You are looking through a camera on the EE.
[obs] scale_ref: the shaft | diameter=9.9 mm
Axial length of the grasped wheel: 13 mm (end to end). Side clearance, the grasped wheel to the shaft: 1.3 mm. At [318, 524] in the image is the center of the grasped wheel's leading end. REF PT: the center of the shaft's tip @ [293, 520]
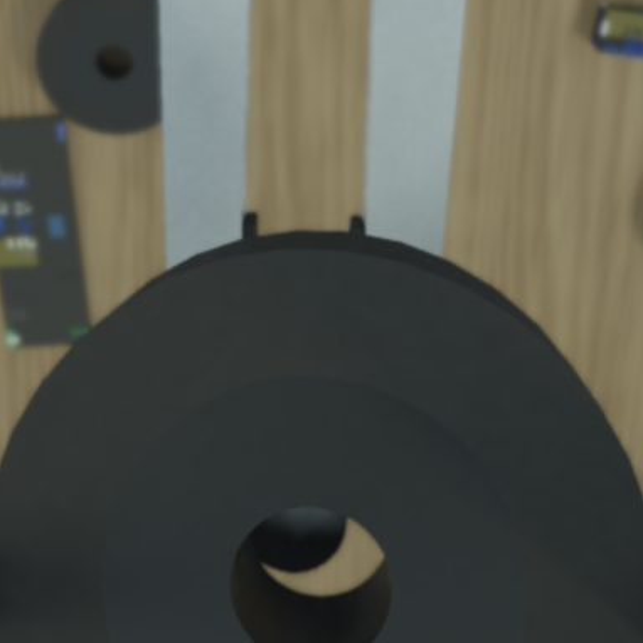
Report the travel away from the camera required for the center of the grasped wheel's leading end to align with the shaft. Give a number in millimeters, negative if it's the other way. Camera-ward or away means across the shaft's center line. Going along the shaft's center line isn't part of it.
1.5
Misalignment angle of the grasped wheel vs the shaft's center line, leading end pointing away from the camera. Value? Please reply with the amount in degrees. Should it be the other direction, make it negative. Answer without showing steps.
0.0
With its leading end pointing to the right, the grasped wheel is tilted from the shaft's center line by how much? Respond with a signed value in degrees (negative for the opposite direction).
3.1
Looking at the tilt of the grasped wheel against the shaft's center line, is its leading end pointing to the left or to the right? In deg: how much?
3.1 degrees right
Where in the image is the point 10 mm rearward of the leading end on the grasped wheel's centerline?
[312, 570]
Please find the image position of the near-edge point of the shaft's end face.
[294, 467]
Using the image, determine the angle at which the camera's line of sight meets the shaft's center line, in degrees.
19.9
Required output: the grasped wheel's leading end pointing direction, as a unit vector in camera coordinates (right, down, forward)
[0.11, -0.03, 0.99]
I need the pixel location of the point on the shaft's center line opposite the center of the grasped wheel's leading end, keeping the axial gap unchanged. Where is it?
[292, 540]
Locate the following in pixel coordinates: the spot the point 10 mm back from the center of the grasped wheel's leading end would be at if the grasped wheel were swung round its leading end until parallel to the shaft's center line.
[319, 570]
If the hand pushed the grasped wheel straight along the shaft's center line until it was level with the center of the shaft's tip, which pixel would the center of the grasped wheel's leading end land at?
[318, 505]
